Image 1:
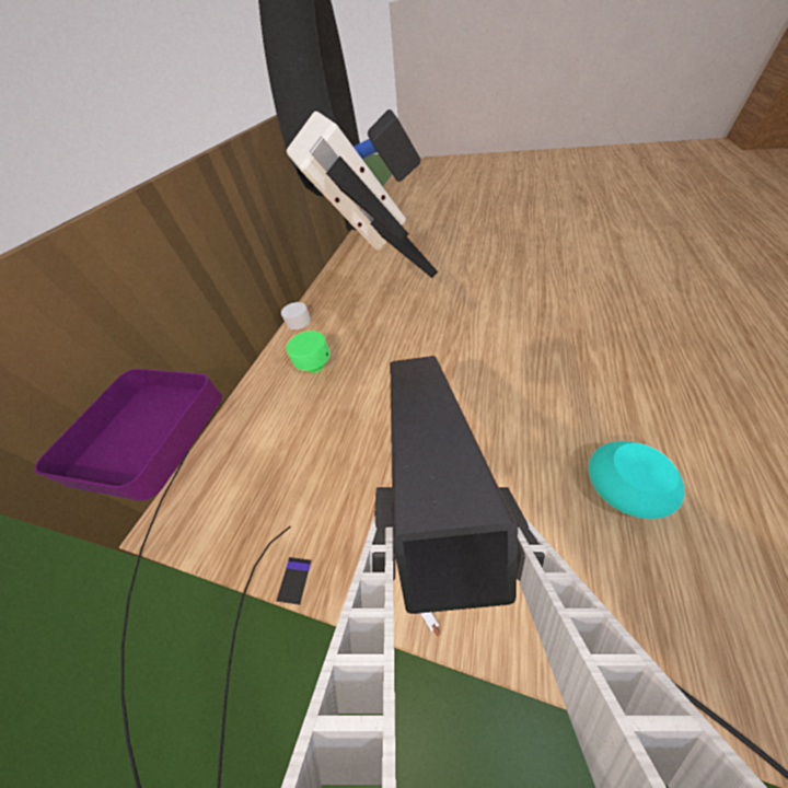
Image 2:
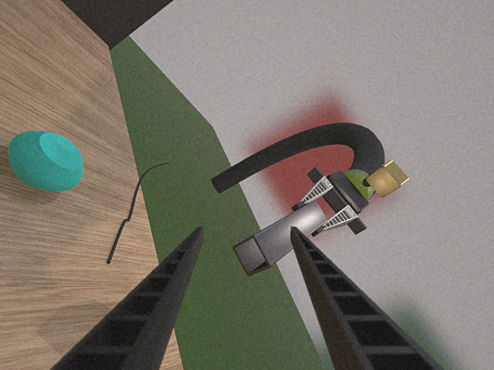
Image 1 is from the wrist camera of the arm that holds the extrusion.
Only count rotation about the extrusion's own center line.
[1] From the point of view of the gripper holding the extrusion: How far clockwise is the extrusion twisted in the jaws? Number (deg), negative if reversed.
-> -8

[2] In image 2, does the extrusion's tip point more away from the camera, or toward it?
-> toward

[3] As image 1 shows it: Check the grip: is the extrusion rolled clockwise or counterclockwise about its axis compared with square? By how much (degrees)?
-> 8° counterclockwise

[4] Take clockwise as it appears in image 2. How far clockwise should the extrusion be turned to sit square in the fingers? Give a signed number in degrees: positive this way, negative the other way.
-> -8
